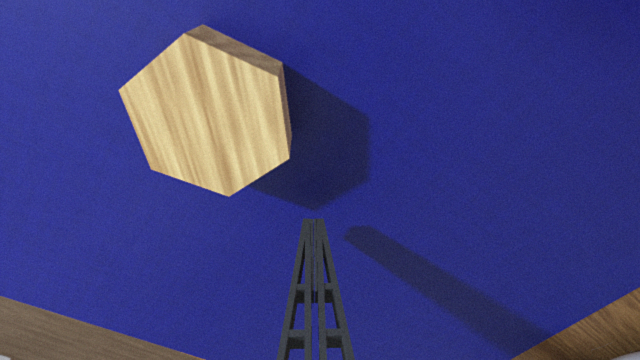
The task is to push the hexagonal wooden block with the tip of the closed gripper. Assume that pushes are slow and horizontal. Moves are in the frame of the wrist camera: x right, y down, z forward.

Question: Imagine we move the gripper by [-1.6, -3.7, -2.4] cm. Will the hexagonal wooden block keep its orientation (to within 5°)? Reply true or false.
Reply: false

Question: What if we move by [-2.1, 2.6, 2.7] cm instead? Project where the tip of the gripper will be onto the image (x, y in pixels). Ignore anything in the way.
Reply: [271, 271]
